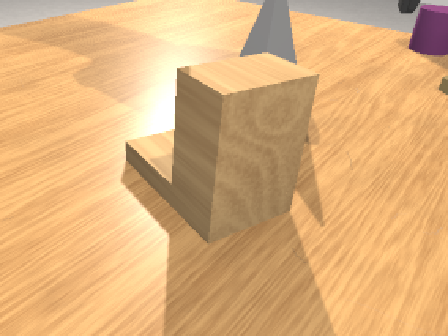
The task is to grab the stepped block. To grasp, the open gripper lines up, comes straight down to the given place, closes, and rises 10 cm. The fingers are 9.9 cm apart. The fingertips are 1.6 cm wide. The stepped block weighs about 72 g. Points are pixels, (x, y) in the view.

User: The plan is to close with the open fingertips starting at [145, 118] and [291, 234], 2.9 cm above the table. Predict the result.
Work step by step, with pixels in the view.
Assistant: Way in: clear.
The fingers overlap it by 3.8 cm from their tips.
Width at the pads: 2.9 cm
Once gripped, the pads press on it head-on.
Weight: about 72 g
Center of mass: [225, 149], 2.1 cm horizontally from the middle of where it's gripped
The pads can hold that.
Answer: It's held firmly, and lifts cleanly.
